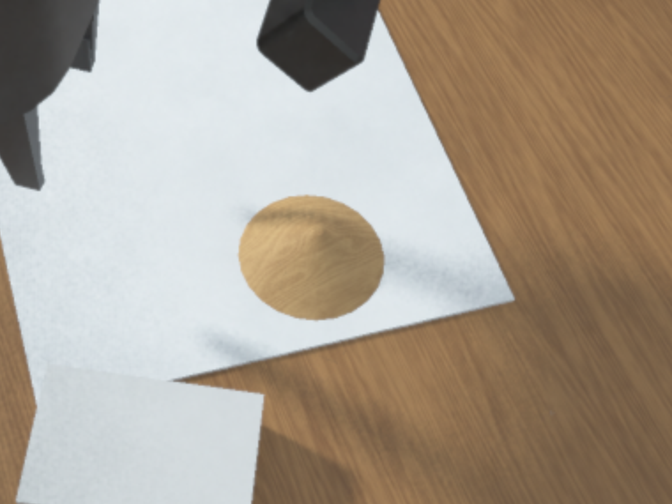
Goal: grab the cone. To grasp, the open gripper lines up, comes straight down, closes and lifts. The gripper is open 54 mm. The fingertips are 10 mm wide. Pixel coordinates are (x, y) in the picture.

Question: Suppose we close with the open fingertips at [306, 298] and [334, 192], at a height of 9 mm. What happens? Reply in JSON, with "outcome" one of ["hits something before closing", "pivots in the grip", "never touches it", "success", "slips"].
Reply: {"outcome": "slips"}
